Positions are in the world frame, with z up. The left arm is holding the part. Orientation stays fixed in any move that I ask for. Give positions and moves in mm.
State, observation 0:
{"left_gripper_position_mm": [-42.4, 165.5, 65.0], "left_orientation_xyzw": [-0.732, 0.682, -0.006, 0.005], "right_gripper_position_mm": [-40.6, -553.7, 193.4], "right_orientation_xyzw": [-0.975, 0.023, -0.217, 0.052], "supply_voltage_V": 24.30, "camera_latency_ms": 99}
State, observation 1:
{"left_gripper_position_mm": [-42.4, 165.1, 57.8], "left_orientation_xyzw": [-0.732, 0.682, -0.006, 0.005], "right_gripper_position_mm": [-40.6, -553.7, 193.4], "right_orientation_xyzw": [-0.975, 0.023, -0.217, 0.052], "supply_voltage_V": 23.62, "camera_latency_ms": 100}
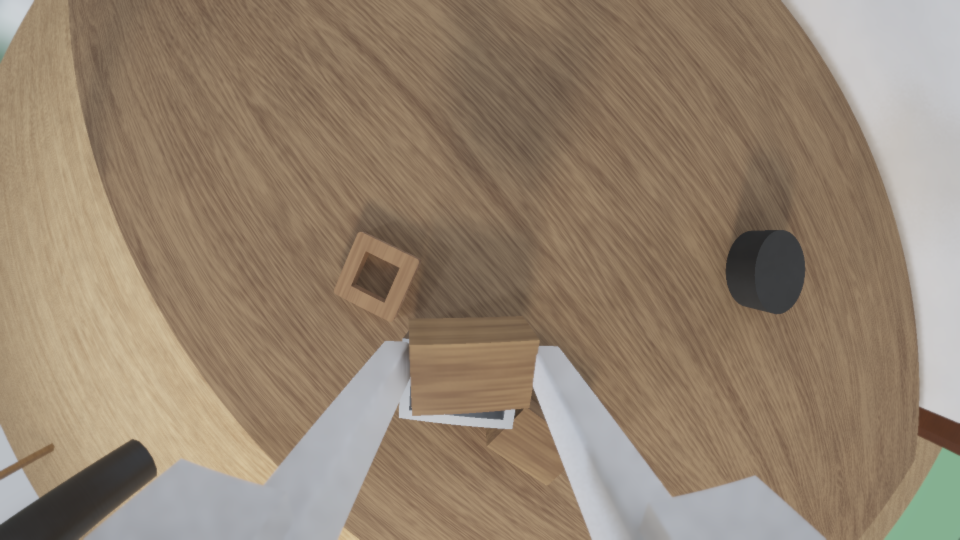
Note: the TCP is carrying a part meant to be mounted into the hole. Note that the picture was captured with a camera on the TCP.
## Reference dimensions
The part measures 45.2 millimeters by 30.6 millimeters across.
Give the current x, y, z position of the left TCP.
[-42.4, 165.1, 57.8]
